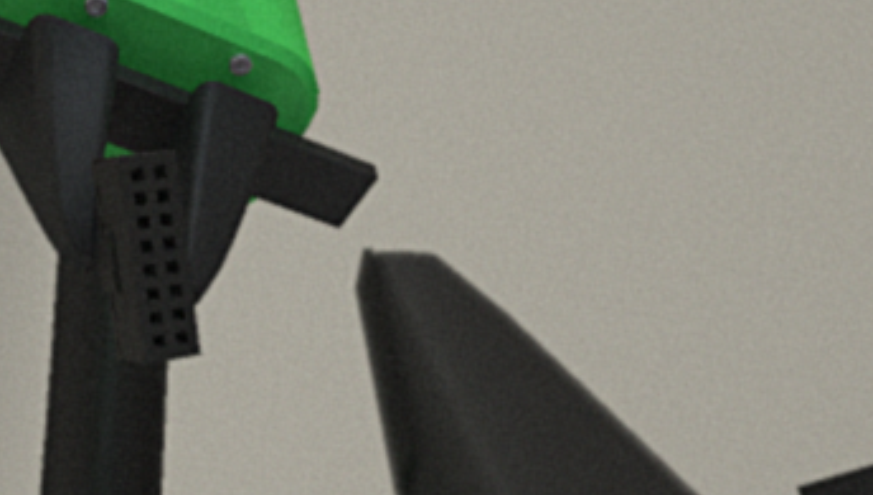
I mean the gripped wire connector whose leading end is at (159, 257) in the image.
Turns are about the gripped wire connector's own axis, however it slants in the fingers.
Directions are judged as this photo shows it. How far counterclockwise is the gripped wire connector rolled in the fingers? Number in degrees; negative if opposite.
+26
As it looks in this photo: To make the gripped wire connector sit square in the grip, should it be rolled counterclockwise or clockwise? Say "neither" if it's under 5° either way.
clockwise
